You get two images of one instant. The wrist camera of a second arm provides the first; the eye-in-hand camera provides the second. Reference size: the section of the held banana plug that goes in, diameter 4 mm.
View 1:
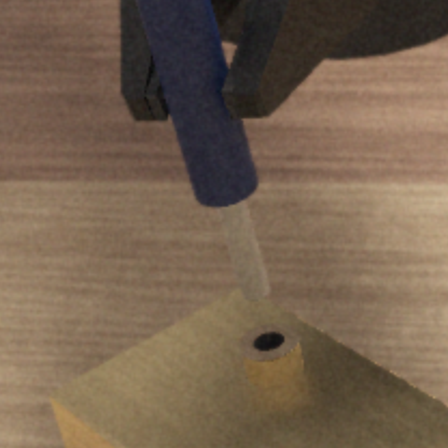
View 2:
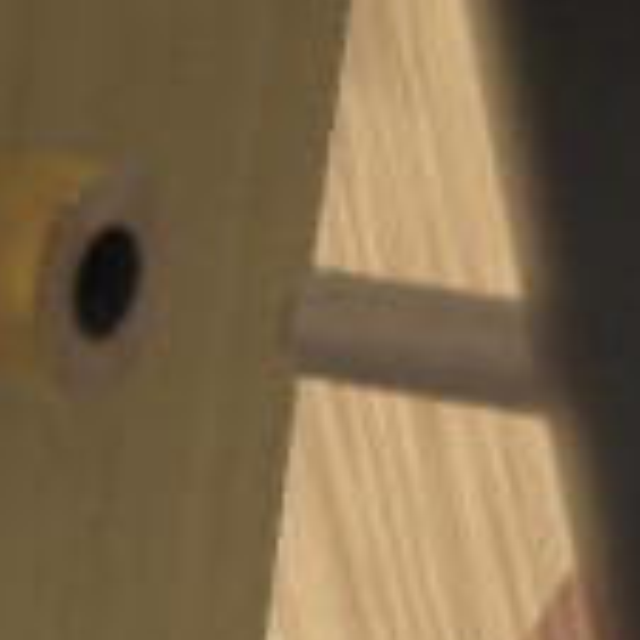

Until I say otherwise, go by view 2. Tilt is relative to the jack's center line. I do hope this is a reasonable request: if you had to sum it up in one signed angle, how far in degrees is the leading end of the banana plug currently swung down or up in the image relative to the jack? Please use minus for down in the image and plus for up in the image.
-4.0°
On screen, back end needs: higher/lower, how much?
Lower, 4.0°
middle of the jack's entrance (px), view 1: (268, 341)
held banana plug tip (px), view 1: (256, 294)
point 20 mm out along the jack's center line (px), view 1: (240, 218)
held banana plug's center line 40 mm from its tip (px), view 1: (184, 41)
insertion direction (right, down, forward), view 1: [0.19, 0.82, 0.55]
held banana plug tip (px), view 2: (298, 320)
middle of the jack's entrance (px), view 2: (105, 282)
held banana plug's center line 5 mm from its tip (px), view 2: (424, 341)
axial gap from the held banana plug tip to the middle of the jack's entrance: 8.2 mm
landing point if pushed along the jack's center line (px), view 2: (112, 273)
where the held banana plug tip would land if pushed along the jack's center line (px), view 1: (268, 343)
